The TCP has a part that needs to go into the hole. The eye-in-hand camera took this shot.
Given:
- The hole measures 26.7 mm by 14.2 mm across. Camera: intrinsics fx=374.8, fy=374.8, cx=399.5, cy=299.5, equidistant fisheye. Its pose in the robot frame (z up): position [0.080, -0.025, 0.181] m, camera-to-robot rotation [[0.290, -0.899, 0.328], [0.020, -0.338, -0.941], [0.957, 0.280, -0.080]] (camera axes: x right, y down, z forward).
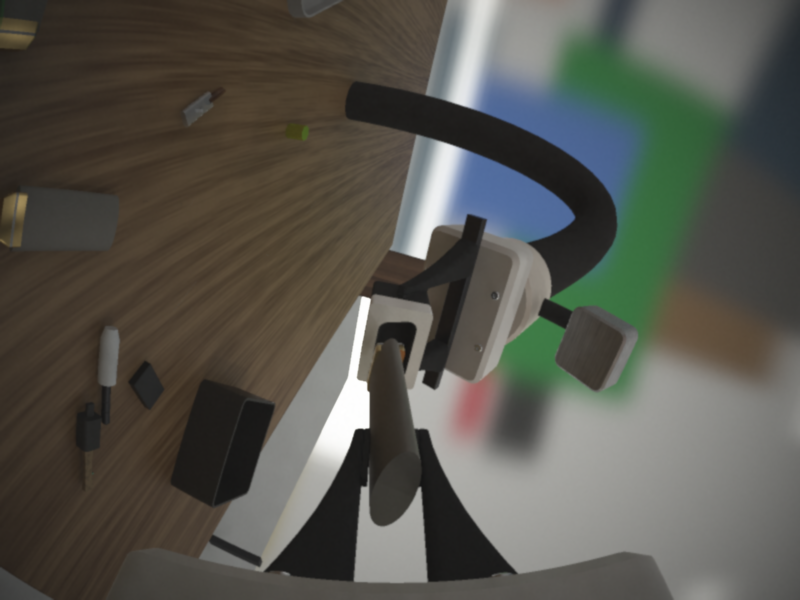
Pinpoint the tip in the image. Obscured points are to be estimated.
(383, 359)
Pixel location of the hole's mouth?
(393, 349)
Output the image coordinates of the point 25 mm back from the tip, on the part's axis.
(385, 392)
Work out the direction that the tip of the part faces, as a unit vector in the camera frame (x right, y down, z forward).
[-0.08, -0.34, 0.94]
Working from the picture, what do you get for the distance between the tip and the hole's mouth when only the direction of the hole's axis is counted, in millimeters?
6.4
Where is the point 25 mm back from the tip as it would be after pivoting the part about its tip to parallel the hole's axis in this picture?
(381, 394)
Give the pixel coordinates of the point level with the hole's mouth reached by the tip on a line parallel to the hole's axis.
(383, 352)
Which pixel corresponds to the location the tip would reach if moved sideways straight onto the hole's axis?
(392, 356)
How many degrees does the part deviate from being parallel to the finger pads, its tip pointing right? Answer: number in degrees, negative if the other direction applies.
-4
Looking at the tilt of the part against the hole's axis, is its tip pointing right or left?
Left
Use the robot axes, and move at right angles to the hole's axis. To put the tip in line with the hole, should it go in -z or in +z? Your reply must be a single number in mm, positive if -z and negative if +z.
-3.5
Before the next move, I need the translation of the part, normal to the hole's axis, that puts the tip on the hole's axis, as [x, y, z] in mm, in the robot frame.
[2.2, 1.0, 3.5]
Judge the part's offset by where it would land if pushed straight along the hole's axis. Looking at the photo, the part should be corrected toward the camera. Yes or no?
Yes
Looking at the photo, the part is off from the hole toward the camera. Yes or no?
No
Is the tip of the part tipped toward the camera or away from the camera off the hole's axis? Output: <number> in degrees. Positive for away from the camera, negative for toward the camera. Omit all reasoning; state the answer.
+2
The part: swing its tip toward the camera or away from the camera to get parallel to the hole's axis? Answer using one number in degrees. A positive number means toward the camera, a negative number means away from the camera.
+2
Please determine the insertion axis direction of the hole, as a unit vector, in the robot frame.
[0.64, -0.75, -0.19]
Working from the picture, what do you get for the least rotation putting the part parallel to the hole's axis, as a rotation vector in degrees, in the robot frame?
[-2, -2, 3]
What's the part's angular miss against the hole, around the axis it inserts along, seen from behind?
3 degrees clockwise
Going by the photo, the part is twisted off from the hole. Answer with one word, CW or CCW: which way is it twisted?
CW
